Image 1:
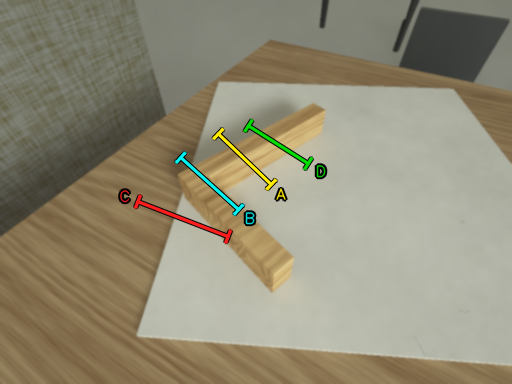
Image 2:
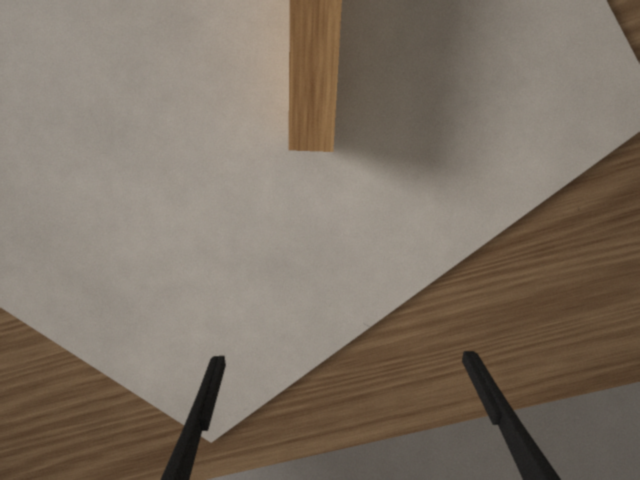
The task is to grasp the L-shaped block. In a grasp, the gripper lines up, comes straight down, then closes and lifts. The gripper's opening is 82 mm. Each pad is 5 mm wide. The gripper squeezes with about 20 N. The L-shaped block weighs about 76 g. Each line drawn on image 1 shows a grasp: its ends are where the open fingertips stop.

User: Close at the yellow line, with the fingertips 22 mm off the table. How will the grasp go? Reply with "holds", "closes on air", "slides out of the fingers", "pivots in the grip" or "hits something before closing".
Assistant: holds
